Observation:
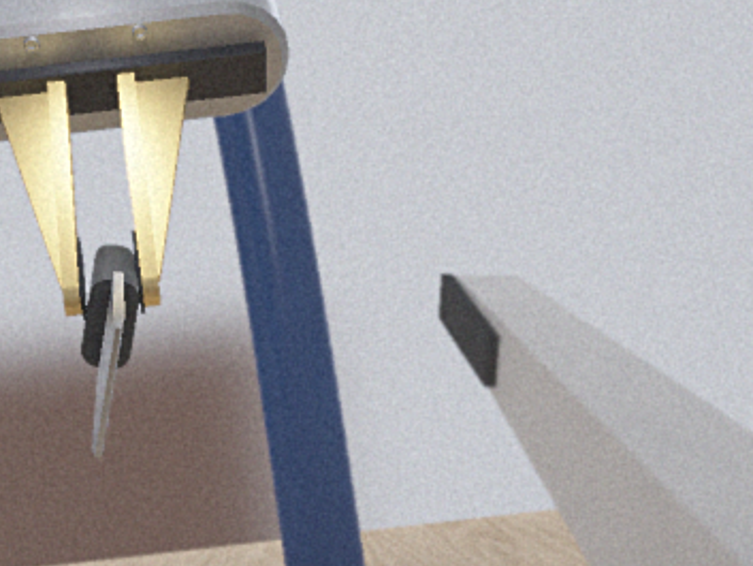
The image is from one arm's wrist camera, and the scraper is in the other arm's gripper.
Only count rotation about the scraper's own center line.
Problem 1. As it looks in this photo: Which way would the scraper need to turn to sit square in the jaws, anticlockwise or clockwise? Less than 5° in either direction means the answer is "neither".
anticlockwise
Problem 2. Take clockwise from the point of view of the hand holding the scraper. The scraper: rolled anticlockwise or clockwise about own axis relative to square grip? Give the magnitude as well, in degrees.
16° anticlockwise
